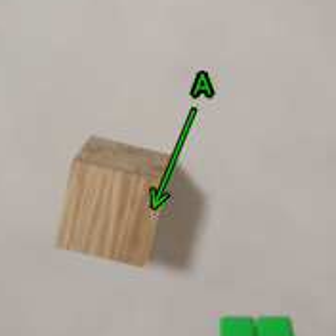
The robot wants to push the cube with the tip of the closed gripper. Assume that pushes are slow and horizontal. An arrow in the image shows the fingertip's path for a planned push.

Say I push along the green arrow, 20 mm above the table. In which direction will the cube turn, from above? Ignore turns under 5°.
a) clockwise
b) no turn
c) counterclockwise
a

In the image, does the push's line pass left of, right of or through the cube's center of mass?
Right of it

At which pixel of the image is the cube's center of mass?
[116, 198]

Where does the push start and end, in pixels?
From [194, 109] to [154, 206]
